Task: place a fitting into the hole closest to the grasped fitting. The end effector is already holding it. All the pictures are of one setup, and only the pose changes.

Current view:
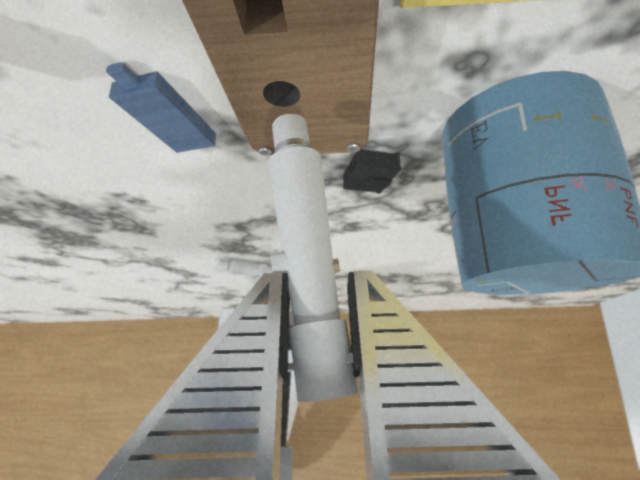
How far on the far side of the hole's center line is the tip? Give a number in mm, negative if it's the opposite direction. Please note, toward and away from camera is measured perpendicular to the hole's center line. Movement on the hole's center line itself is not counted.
-1.1

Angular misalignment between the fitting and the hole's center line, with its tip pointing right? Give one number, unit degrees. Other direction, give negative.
-8

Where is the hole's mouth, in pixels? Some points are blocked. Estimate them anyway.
(281, 94)

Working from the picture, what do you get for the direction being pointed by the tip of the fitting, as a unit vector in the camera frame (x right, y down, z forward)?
[-0.14, -0.94, 0.30]

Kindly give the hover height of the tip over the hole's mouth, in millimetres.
11.0 mm

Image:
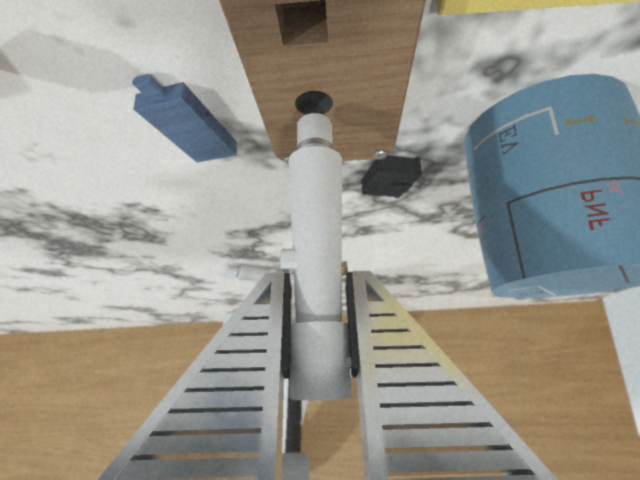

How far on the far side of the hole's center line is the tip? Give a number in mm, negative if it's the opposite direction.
0.0

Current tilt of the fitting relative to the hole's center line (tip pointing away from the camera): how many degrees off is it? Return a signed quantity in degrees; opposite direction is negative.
0

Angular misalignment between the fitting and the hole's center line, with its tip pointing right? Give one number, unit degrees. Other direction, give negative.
0

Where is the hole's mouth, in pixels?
(314, 103)

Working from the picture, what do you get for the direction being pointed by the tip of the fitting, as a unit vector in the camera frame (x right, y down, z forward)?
[-0.02, -0.95, 0.32]

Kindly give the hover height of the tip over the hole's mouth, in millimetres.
6.9 mm

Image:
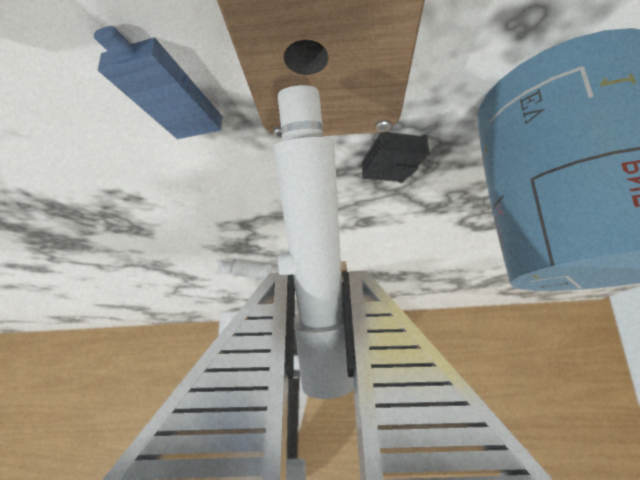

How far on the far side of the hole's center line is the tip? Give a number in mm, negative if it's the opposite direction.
-0.1

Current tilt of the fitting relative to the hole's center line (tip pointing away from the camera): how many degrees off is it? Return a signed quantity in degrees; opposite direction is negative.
-23

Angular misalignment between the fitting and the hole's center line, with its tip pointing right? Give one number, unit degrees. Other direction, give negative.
-5

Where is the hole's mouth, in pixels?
(306, 58)

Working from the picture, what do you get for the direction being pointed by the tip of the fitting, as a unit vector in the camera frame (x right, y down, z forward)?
[-0.10, -0.99, -0.08]

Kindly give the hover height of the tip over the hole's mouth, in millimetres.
10.4 mm
